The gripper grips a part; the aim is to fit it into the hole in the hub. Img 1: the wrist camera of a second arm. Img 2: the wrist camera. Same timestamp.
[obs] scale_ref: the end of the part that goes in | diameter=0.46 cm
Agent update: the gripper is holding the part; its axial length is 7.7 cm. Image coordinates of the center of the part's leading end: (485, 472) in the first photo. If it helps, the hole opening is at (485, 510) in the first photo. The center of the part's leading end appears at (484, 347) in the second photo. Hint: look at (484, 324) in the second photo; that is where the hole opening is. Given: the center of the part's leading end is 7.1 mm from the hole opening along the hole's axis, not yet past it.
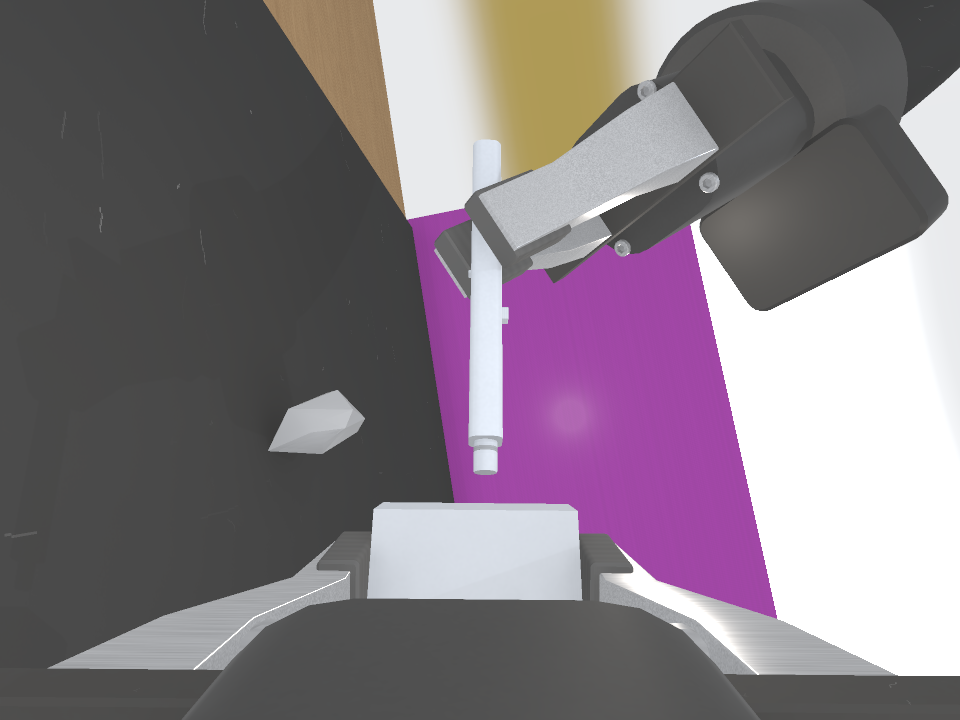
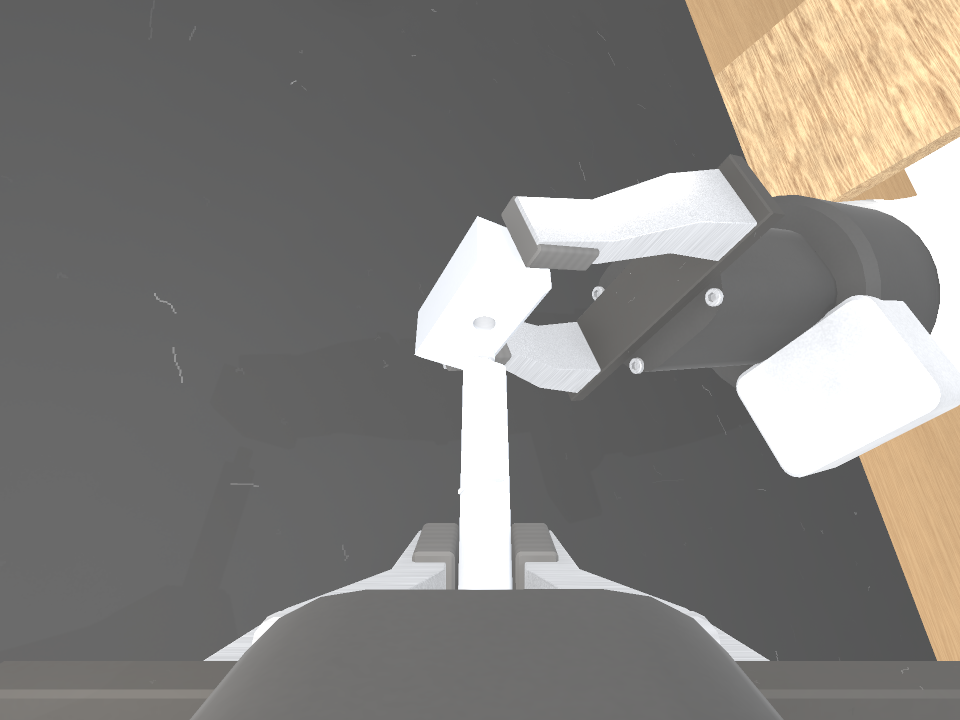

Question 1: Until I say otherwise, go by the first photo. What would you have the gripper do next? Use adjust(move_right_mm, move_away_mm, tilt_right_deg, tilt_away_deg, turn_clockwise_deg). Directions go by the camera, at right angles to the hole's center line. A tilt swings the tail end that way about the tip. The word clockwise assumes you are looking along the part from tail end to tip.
adjust(0.0, 0.0, 0, 0, 0)
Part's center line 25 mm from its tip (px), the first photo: (485, 352)
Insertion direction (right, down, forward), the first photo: [-0.01, 0.92, -0.39]
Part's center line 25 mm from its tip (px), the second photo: (484, 443)
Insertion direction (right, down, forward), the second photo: [0.00, -0.79, 0.62]
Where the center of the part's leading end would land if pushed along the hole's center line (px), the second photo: (484, 324)
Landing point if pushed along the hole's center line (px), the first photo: (485, 510)
